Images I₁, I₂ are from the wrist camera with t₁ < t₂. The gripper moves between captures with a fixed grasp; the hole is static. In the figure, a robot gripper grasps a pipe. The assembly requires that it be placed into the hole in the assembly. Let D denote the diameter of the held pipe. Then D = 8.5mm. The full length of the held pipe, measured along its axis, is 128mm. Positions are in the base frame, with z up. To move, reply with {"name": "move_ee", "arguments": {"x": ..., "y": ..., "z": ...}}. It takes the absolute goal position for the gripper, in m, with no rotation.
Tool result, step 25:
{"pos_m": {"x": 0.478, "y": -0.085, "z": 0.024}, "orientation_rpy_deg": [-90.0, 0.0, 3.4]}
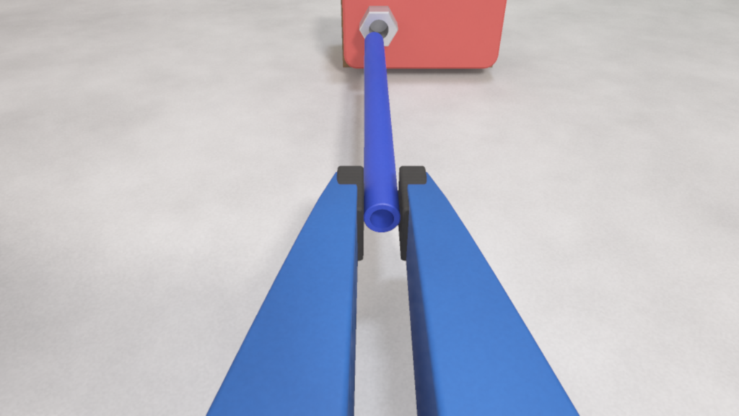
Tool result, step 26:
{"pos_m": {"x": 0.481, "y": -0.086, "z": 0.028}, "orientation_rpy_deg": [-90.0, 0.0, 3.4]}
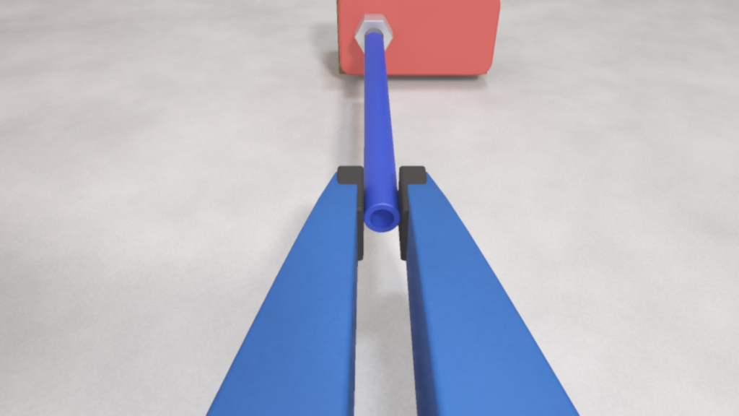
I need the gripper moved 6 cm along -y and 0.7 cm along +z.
{"name": "move_ee", "arguments": {"x": 0.481, "y": -0.146, "z": 0.035}}
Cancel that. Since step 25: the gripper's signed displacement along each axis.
{"x": 0.003, "y": -0.001, "z": 0.004}
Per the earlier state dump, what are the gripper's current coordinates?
{"x": 0.481, "y": -0.086, "z": 0.028}
